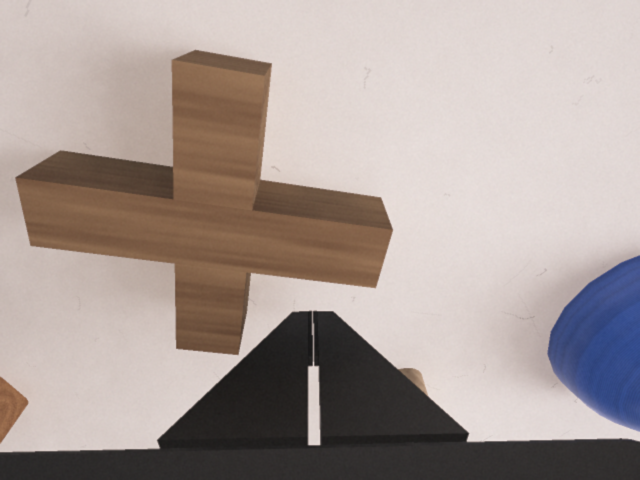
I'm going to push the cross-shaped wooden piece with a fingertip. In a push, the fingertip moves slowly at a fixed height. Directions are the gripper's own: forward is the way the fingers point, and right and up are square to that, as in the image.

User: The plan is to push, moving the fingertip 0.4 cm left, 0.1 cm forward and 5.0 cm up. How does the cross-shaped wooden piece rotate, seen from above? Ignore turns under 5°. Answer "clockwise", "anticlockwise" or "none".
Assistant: anticlockwise

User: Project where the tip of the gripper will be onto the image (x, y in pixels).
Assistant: (296, 164)
